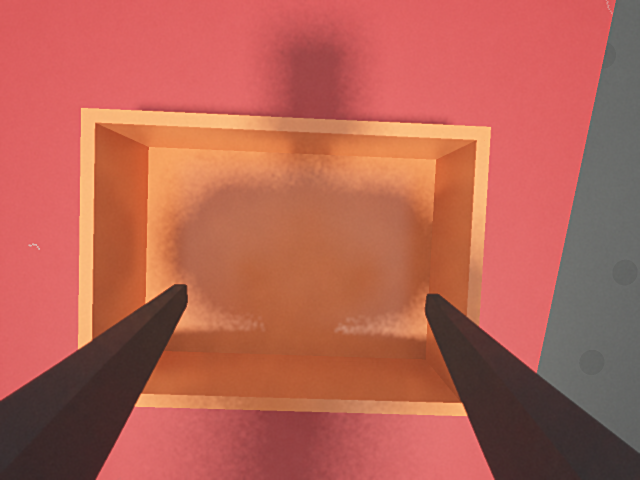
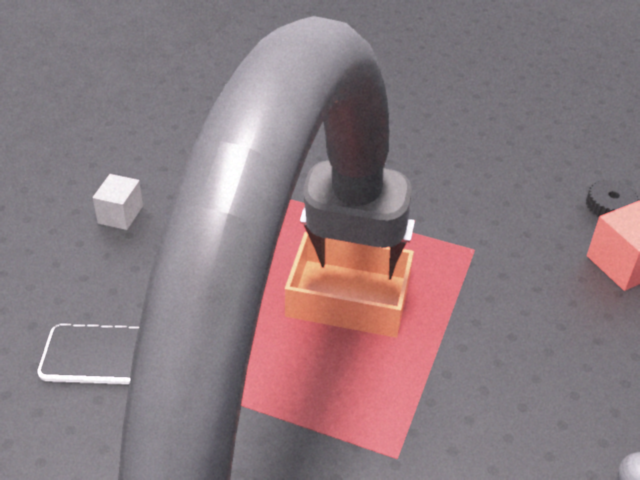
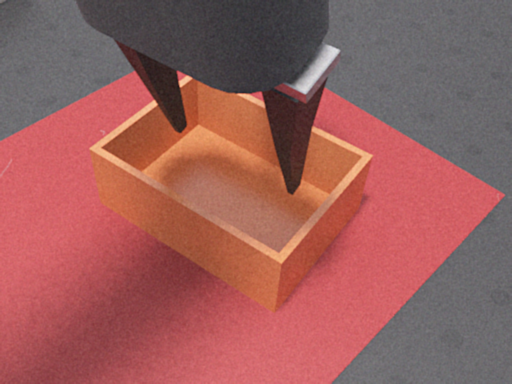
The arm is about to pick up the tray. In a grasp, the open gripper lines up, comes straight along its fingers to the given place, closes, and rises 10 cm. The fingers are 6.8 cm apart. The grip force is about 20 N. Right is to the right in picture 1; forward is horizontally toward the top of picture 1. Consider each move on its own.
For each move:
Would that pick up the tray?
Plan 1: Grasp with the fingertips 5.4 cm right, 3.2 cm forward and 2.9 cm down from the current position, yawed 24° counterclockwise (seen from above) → Yes.
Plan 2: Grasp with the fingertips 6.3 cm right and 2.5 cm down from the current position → Yes.
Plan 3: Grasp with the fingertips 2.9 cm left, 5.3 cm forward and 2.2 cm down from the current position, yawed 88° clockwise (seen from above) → Yes.
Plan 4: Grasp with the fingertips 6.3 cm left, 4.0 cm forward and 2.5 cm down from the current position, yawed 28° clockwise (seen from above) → Yes.
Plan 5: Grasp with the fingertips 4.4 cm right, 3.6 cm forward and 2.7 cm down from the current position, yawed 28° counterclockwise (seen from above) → Yes.
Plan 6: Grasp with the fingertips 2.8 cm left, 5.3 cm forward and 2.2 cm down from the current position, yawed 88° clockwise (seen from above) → Yes.
